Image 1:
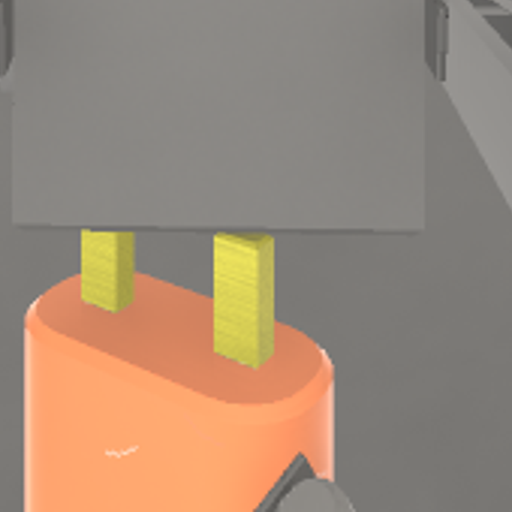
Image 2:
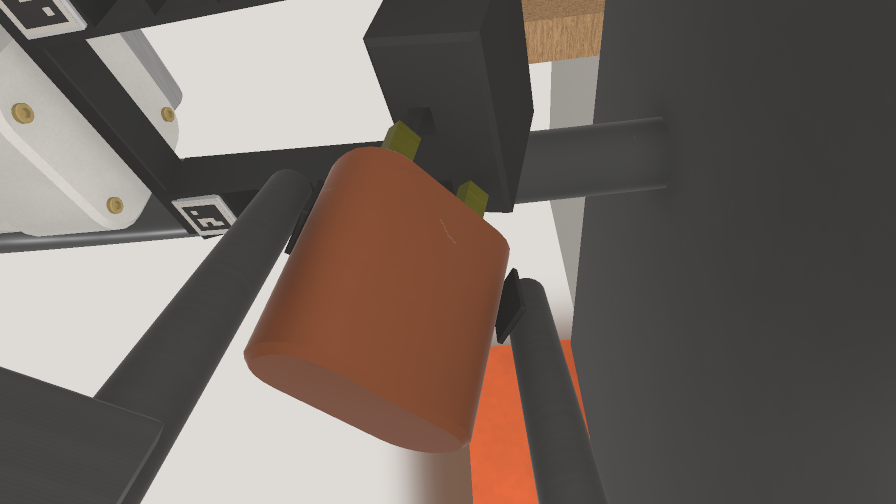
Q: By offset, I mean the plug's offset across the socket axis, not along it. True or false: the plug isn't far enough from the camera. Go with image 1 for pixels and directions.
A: False
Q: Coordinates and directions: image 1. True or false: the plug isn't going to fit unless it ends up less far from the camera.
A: True
